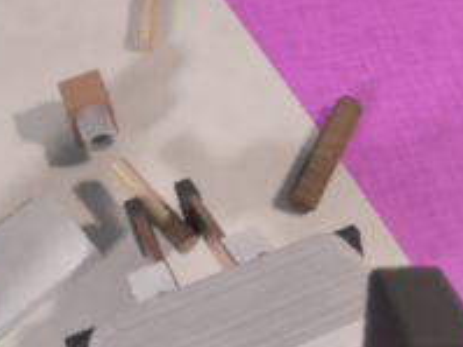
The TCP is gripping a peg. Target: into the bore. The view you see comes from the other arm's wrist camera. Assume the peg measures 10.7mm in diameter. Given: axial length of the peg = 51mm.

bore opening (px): [101, 141]
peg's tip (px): [117, 167]
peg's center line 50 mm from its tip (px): [188, 243]
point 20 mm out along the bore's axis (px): [115, 176]
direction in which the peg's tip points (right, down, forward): [-0.65, -0.66, 0.39]
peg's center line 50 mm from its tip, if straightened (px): [156, 262]
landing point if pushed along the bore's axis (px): [107, 141]
